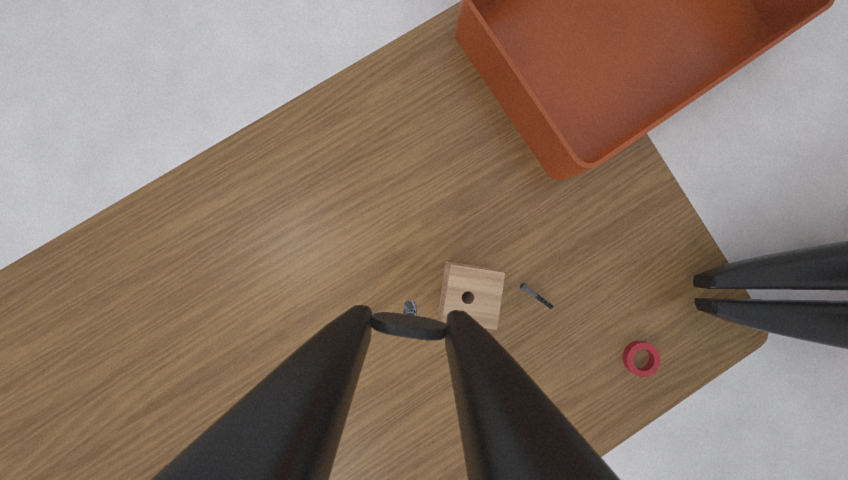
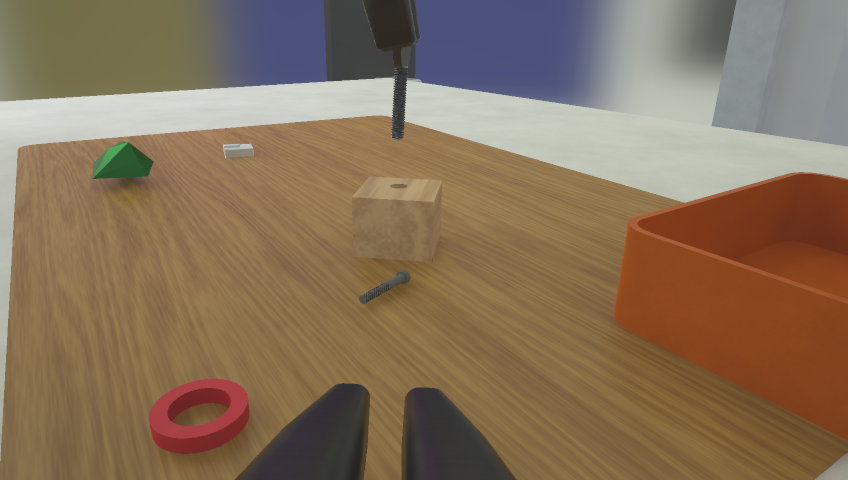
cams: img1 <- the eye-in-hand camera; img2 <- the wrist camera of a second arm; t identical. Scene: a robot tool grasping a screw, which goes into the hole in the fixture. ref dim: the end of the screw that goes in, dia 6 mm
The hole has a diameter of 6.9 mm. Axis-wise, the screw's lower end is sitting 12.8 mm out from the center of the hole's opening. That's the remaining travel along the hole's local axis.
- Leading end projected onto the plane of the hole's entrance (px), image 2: [397, 167]
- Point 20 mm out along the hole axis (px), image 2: [398, 135]
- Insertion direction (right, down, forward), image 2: [-0.01, 0.93, 0.36]
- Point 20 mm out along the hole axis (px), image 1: [476, 306]
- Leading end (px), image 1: [410, 306]
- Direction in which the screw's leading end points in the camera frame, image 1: [-0.04, 0.08, 1.00]
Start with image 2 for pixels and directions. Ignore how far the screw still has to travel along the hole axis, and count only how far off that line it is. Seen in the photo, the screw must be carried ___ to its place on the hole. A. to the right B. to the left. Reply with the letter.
A
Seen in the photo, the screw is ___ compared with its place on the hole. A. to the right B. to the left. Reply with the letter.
B
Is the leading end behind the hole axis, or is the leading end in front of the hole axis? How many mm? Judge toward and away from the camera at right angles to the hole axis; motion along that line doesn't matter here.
Behind, 30.4 mm
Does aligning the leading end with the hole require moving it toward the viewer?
Yes
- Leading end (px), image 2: [397, 138]
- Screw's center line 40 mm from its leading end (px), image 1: [409, 326]
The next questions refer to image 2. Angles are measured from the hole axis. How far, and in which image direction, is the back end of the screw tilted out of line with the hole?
3.0° to the right
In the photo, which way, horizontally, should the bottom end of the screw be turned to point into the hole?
Right
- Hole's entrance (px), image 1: [468, 297]
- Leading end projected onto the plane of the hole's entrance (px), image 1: [410, 300]
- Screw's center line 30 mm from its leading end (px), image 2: [401, 67]
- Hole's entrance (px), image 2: [398, 186]
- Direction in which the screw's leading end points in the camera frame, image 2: [-0.07, 0.93, 0.36]
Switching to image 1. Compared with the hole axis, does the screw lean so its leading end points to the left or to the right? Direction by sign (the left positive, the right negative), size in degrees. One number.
+0.1
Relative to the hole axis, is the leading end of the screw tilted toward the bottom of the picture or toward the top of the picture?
Down
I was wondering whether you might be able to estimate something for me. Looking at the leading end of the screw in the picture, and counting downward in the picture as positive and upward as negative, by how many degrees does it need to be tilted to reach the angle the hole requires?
-3.0°
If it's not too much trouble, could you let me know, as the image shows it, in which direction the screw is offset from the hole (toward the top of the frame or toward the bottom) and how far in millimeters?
Toward the bottom of the frame, 1.3 mm
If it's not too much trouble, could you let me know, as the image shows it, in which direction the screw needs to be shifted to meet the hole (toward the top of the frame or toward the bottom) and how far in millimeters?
Toward the top of the frame, 1.3 mm
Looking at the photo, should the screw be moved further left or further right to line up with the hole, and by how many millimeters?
Further right, 30.4 mm
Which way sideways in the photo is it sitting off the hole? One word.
left
